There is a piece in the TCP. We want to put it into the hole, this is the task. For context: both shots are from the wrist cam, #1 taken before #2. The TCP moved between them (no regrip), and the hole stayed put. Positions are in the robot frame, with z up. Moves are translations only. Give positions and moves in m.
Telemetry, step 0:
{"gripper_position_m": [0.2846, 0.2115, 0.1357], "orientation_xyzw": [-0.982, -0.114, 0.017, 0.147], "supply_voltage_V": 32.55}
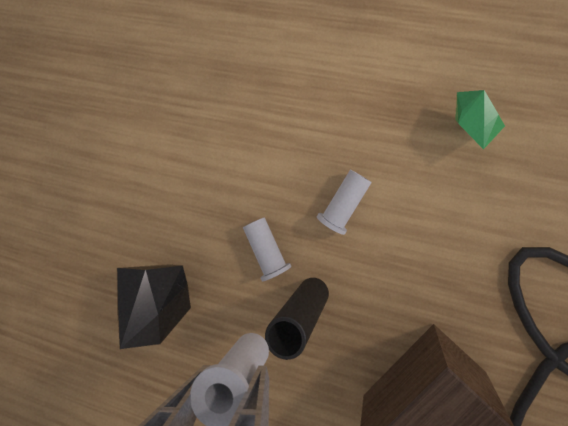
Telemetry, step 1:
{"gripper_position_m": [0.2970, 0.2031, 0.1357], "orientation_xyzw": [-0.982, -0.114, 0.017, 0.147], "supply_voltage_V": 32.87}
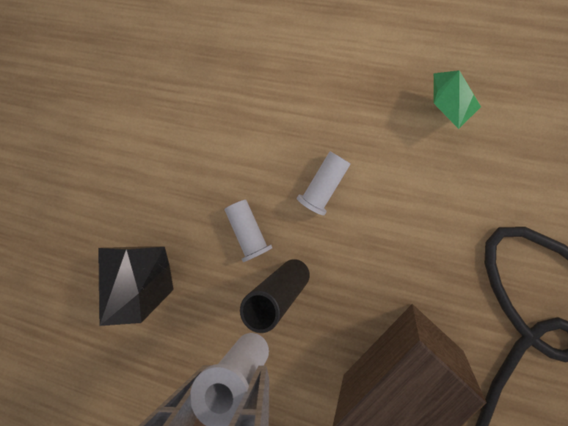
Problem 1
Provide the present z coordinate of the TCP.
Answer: 0.1357
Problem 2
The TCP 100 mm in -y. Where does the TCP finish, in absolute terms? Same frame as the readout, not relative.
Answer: [0.2970, 0.1031, 0.1357]
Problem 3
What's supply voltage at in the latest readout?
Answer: 32.87 V
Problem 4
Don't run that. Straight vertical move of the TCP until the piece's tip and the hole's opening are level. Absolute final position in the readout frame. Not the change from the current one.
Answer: [0.2970, 0.2031, 0.1242]
